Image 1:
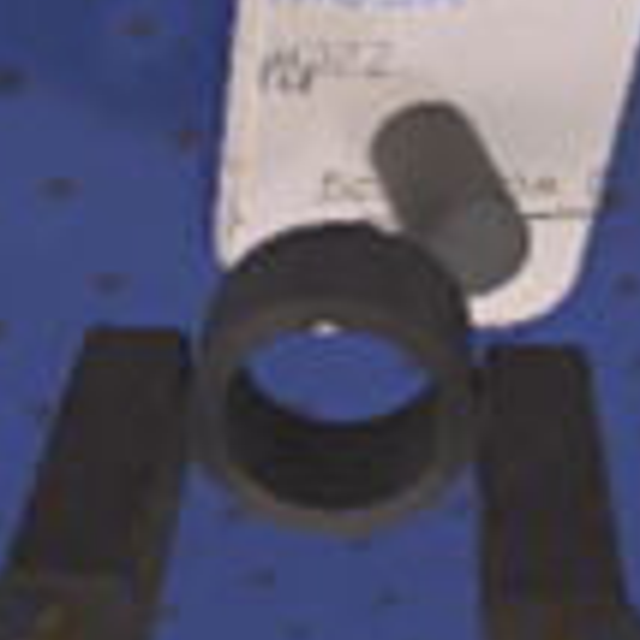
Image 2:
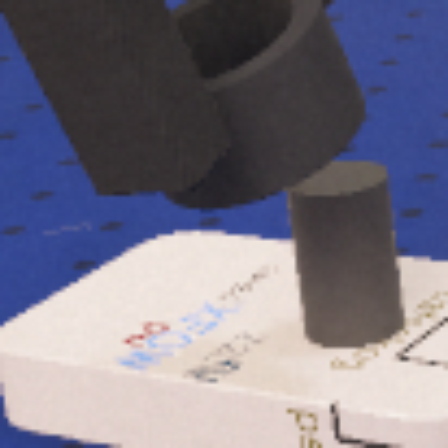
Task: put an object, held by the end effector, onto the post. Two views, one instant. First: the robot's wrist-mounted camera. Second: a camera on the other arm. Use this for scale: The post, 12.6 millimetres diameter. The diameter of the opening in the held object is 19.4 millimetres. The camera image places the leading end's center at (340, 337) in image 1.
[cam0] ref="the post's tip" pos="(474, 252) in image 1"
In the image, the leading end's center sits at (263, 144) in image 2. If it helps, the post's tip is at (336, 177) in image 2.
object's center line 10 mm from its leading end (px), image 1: (334, 396)
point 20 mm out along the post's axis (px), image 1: (538, 381)
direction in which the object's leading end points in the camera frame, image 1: [-0.02, -0.57, 0.82]
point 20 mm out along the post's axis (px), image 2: (316, 18)
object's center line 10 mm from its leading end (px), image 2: (228, 71)
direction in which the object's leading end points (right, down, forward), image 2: [0.34, 0.76, 0.55]
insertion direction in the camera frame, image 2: [0.09, 0.91, 0.40]
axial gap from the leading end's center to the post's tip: 10.0 mm
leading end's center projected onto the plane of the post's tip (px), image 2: (274, 225)
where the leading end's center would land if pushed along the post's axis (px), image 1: (317, 273)
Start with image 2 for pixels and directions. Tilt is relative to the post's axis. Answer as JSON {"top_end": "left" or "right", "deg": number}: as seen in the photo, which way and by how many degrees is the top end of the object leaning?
{"top_end": "left", "deg": 16}
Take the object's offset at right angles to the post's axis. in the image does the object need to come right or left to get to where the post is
right
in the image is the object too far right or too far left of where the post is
too far left
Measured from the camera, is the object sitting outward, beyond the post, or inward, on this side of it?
Inward
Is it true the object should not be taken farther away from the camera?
No
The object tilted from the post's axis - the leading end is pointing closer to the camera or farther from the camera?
farther
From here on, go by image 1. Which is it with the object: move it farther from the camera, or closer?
Move it farther from the camera, 5.5 mm.
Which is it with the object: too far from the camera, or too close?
Too close to the camera, 5.5 mm.
